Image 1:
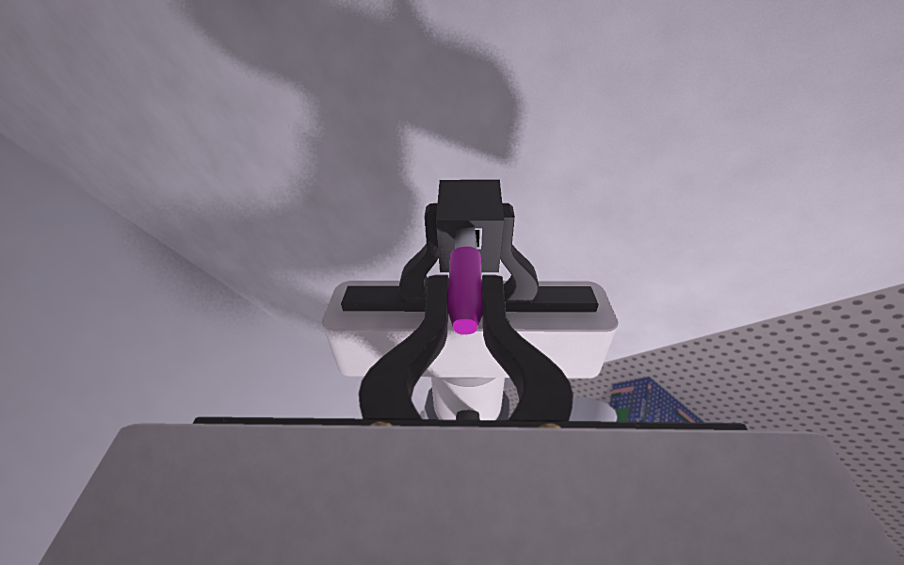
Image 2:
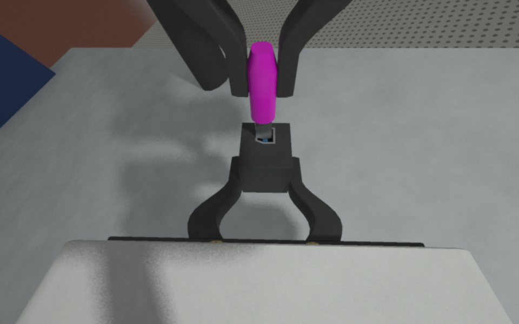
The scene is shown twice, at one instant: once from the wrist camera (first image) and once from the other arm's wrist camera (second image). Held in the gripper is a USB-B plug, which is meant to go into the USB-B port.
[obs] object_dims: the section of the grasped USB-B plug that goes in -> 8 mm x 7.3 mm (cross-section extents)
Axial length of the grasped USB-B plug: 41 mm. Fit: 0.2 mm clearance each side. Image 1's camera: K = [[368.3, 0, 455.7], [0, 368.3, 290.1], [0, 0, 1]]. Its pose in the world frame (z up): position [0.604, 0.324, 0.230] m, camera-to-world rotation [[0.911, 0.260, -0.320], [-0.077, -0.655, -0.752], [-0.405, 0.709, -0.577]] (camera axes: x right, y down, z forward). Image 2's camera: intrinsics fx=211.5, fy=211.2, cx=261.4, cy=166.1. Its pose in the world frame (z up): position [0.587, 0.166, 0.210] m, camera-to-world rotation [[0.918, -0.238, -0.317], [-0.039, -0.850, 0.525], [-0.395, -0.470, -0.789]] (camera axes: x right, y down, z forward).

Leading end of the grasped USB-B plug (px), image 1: (466, 235)
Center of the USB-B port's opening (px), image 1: (469, 238)
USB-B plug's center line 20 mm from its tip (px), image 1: (465, 274)
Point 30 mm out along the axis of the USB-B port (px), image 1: (469, 300)
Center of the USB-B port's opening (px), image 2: (265, 135)
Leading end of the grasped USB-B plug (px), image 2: (263, 132)
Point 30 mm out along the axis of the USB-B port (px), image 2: (266, 82)
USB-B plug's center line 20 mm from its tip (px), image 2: (262, 100)
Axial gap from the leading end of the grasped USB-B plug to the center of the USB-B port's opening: 0 mm
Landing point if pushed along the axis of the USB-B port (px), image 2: (263, 132)
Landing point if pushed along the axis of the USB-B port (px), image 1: (466, 235)
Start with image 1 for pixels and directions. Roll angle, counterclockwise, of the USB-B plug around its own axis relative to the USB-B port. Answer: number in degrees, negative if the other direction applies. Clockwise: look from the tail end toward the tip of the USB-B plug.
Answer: 6
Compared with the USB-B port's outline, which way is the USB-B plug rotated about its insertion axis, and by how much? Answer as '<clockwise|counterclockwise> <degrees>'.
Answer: counterclockwise 6
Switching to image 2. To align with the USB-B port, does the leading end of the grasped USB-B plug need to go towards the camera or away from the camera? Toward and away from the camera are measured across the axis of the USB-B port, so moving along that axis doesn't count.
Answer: Towards
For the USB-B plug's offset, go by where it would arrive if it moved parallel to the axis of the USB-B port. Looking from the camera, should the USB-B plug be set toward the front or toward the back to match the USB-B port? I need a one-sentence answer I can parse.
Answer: It should be set toward the front.
